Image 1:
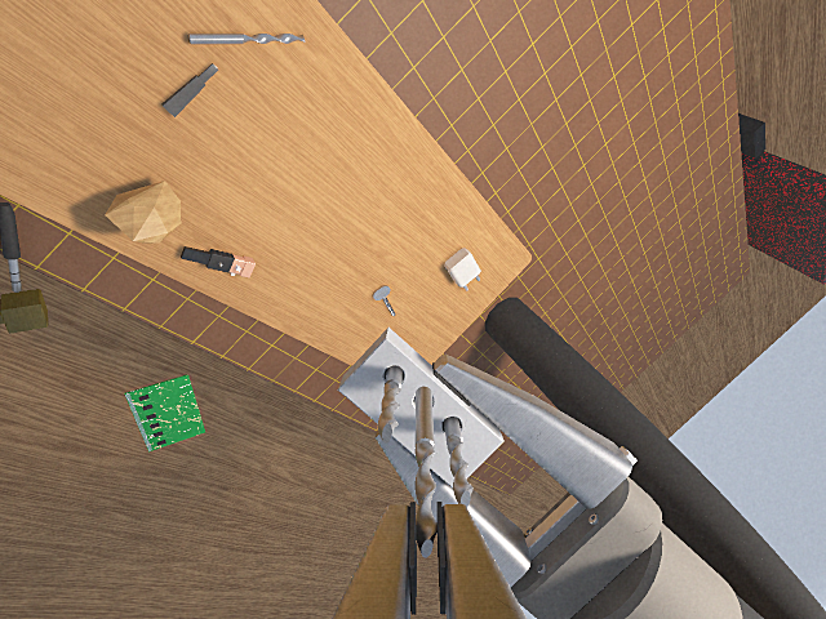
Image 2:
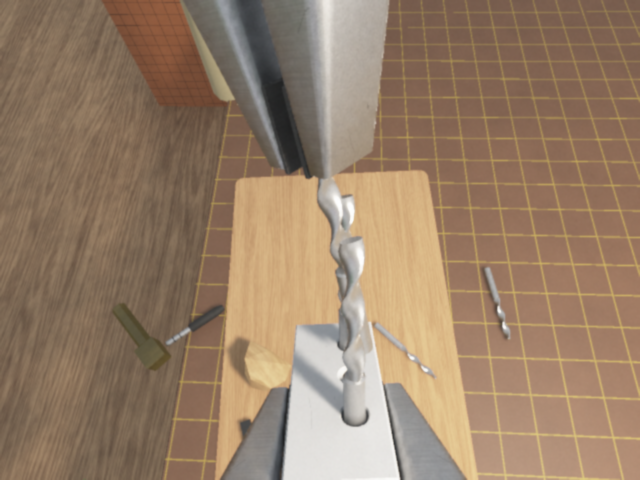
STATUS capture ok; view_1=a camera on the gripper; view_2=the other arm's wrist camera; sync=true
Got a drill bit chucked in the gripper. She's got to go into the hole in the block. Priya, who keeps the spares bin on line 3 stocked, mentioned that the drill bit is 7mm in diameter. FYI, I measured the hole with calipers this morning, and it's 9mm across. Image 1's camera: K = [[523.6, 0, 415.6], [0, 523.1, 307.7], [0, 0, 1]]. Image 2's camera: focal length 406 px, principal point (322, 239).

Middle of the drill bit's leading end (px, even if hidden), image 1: (423, 392)
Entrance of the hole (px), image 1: (423, 401)
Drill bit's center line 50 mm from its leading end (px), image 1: (425, 471)
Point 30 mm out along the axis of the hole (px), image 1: (424, 428)
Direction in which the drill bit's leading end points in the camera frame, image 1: [0.00, -0.38, 0.92]
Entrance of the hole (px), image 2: (351, 375)
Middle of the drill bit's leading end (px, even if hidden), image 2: (363, 348)
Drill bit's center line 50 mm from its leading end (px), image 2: (337, 234)
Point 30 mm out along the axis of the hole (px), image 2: (349, 305)
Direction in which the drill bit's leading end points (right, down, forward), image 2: [0.21, 0.82, 0.53]
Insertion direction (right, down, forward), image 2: [0.05, 0.91, 0.42]
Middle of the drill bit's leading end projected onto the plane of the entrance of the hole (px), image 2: (363, 365)
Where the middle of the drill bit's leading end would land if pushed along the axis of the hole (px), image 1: (423, 386)

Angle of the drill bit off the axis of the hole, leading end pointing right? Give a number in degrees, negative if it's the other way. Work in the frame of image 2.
9

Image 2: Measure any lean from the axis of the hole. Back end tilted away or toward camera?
toward

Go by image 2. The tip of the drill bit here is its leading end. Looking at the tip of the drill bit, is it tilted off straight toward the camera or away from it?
Away

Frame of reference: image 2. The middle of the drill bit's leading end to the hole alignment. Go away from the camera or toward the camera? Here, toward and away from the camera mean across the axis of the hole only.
Toward

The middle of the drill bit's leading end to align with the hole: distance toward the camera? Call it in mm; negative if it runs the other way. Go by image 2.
5
